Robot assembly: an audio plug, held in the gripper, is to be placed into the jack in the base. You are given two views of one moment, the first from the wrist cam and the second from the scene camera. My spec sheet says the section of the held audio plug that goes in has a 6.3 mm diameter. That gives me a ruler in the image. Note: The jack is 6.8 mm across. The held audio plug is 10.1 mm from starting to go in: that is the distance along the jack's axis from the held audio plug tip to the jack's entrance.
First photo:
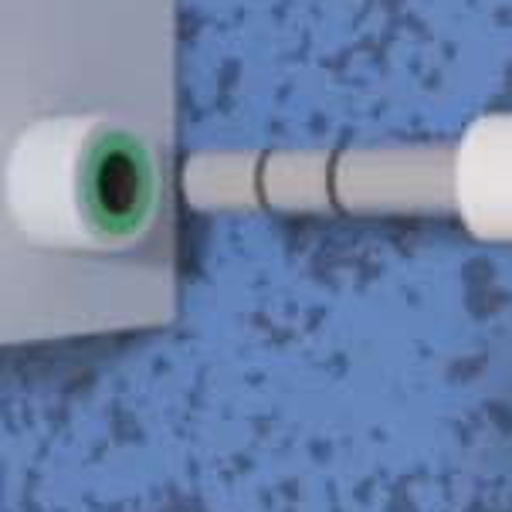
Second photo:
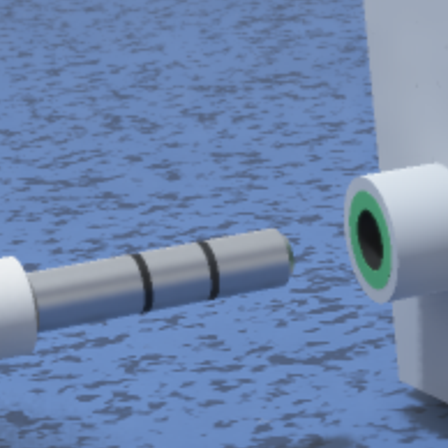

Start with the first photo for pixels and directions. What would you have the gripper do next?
It's lined up and straight, so guide it straight in.
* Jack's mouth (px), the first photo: x=118, y=183
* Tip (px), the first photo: x=196, y=180
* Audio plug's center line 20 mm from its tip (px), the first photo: x=378, y=179
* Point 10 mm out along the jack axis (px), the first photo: x=196, y=182
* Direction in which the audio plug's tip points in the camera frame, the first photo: [-0.72, 0.00, 0.69]
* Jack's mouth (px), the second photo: x=370, y=240
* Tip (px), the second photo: x=285, y=255
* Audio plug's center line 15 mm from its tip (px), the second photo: x=155, y=280
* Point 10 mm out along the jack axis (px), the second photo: x=285, y=255
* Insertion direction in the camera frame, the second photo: [0.89, -0.19, 0.42]
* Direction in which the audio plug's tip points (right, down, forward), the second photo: [0.88, -0.19, 0.42]
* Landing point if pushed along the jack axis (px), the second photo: x=371, y=239
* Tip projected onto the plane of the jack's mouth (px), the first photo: x=117, y=181

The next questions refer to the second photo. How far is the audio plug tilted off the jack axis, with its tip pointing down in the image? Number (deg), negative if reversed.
0

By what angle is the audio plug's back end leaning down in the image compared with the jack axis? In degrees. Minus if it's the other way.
0
